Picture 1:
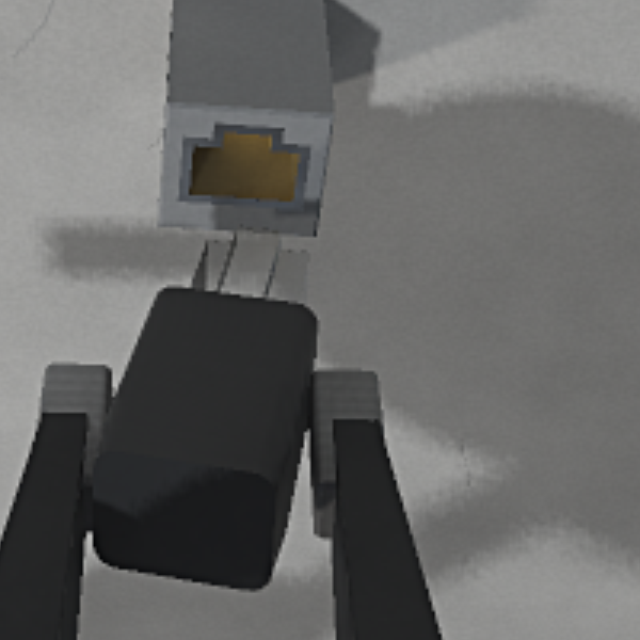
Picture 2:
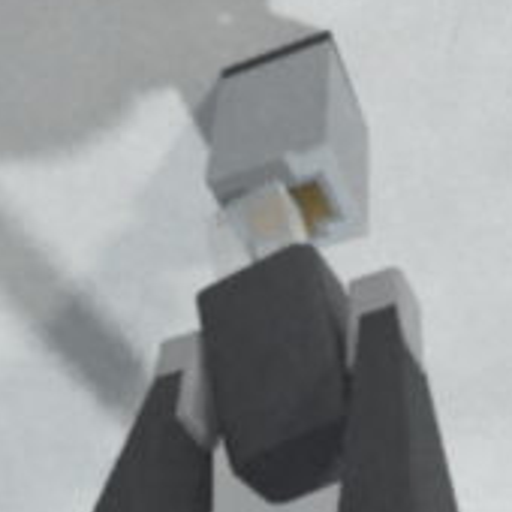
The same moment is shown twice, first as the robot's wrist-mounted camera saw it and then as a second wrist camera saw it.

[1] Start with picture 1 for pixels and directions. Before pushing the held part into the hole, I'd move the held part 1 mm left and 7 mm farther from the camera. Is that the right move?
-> Not yet. That move goes the wrong way. Swing the held part's tail end 10° right and 11° farther from the camera, pivoting on its tip. Turn it 4° clockwise, as seen from its tail end. Shift the held part 1 mm left and 7 mm closer to the camera. Then guide it straight in.
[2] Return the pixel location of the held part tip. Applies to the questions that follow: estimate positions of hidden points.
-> x=257, y=270
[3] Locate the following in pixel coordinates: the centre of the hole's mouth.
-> x=243, y=173
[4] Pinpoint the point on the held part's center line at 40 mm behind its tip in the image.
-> x=184, y=513
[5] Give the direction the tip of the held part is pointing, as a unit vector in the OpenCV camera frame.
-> [0.20, -0.34, 0.92]
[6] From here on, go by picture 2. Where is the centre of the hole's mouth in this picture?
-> x=288, y=209
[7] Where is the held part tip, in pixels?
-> x=250, y=211
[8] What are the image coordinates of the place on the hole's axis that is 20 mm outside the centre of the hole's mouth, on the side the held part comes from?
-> x=280, y=305
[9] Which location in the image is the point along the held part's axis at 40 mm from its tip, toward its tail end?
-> x=310, y=455
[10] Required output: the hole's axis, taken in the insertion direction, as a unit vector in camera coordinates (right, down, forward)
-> [0.08, -0.76, 0.64]
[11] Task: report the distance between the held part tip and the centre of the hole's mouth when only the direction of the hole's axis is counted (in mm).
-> 8 mm
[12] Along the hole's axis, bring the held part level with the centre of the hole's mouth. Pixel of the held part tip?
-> x=254, y=176
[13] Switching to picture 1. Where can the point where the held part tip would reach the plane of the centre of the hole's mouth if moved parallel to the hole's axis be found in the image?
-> x=256, y=223
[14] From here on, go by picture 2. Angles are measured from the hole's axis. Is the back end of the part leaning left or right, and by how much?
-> Right, 14°
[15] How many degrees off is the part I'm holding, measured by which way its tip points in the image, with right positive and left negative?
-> -14°
